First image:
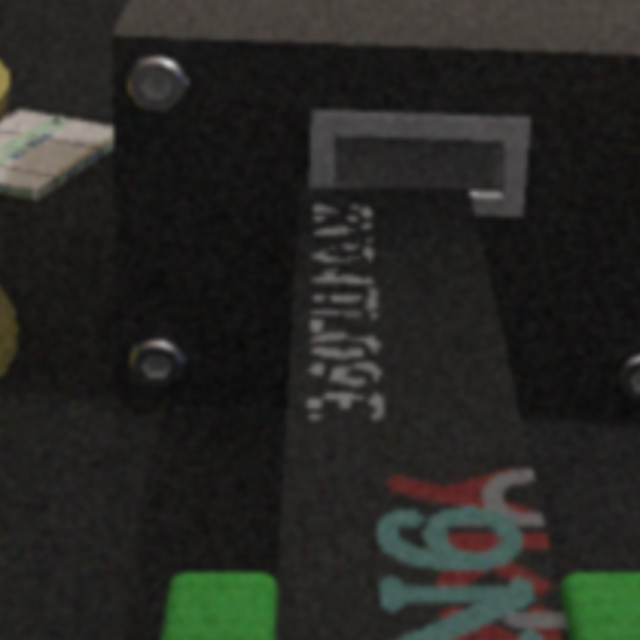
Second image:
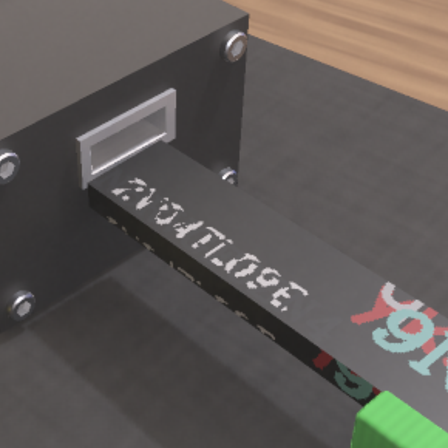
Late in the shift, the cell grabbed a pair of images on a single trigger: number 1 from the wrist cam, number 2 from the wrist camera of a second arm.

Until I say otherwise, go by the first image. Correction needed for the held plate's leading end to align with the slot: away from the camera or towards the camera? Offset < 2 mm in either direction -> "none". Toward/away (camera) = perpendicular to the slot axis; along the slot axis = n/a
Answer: towards

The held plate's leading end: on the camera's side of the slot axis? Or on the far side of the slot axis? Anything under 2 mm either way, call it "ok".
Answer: far side

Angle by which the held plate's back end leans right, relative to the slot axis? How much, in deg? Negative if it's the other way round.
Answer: 0

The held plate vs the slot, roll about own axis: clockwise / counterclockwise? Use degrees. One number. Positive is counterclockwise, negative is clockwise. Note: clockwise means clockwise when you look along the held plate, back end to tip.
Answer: 2

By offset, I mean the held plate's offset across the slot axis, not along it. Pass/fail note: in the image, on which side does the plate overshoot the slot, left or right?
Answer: Left

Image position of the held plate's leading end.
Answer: (384, 211)

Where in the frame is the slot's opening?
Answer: (418, 166)

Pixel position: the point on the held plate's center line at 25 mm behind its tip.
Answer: (392, 309)

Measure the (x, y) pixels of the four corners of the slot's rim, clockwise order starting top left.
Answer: (334, 137), (505, 142), (501, 194), (332, 188)

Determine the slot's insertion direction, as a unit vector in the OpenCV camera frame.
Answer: [-0.02, -0.31, 0.95]

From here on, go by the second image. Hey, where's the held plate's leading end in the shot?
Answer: (124, 172)

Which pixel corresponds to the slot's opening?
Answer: (129, 139)

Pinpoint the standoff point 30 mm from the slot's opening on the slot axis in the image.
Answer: (234, 206)

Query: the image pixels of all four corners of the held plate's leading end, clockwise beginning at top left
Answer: (86, 182), (160, 139), (160, 163), (88, 206)

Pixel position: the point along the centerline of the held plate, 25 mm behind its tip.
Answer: (209, 229)

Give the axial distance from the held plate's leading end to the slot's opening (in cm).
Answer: 0.3

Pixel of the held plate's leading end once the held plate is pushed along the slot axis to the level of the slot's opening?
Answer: (116, 166)

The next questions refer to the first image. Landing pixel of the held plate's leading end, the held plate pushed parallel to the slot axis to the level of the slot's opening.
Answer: (383, 202)
